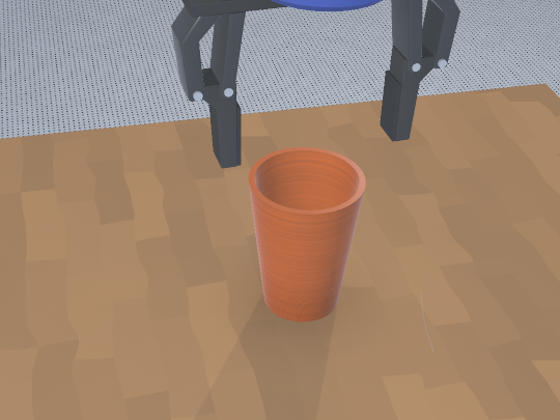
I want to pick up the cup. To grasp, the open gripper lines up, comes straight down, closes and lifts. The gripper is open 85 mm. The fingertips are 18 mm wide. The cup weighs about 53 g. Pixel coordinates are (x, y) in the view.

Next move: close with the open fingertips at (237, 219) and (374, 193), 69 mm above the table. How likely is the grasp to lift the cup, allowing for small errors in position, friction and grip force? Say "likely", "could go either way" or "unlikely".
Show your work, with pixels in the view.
Way in: clear.
The fingers overlap it by 20 mm from their tips.
Width at the pads: 65 mm
Once gripped, the pads press on it head-on.
Weight: about 53 g
Center of mass: (303, 242), 1 mm horizontally from the middle of where it's gripped
The pads can hold that.
Answer: likely
